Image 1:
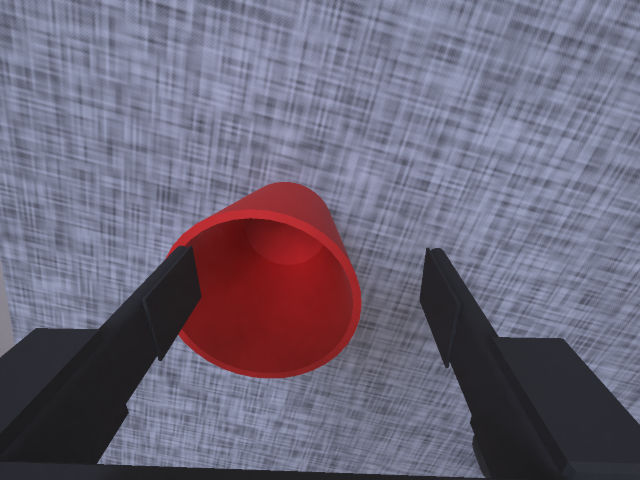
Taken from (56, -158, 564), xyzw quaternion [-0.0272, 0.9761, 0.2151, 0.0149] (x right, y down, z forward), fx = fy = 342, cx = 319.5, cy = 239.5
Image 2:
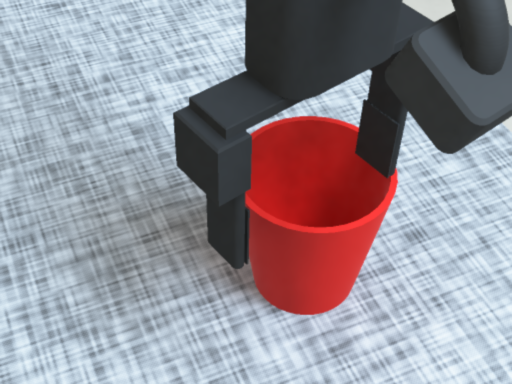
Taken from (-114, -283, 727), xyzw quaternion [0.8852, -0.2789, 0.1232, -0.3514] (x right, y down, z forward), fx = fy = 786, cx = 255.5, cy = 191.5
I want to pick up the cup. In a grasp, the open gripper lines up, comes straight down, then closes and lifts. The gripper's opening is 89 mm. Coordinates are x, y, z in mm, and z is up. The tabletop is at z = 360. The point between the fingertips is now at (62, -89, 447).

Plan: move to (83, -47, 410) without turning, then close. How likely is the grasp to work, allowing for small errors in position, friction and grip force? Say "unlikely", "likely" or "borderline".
likely
